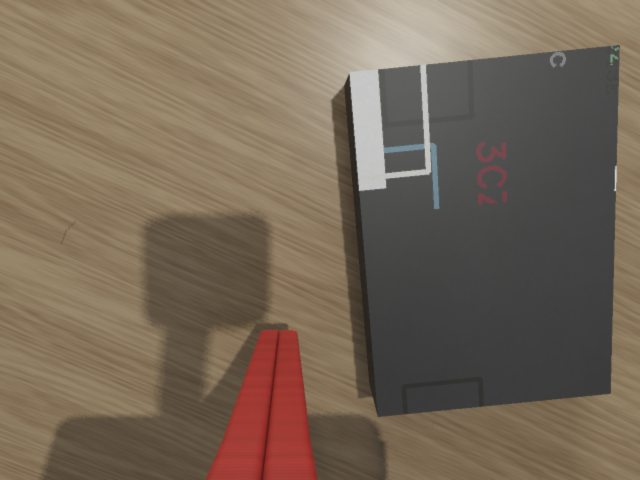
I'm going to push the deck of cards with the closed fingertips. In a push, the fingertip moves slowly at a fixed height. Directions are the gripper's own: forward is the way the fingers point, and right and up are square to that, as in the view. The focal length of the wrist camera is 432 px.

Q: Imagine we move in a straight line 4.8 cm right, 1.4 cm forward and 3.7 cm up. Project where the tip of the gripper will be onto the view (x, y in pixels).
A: (448, 203)

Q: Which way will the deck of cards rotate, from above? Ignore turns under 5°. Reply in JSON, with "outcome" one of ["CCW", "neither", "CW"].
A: {"outcome": "CW"}

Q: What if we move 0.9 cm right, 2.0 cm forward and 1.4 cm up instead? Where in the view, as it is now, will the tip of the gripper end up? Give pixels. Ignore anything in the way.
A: (308, 258)
